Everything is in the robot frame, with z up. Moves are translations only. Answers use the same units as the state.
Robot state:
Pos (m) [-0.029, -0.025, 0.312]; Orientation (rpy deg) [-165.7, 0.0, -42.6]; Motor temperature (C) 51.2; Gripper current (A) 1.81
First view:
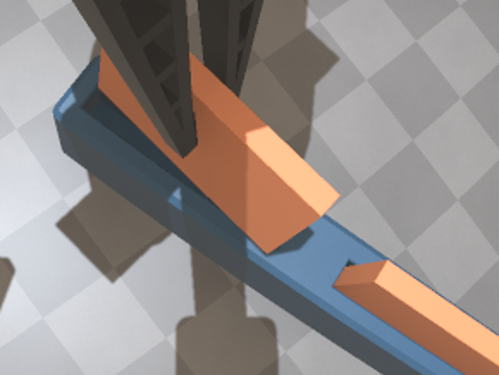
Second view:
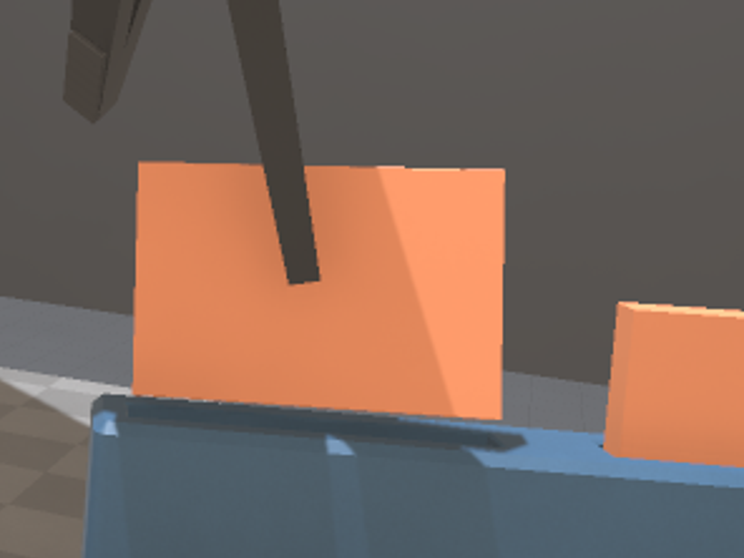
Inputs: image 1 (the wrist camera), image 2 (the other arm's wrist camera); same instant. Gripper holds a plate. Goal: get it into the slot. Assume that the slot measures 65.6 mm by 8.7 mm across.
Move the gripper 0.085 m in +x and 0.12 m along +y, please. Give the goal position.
[0.056, 0.095, 0.312]
